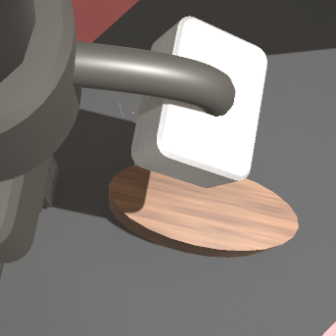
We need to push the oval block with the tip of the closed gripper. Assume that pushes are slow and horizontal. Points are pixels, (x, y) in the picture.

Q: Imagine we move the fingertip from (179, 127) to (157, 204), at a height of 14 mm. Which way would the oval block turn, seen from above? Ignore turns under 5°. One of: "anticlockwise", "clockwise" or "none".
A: anticlockwise

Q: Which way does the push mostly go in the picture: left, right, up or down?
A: down
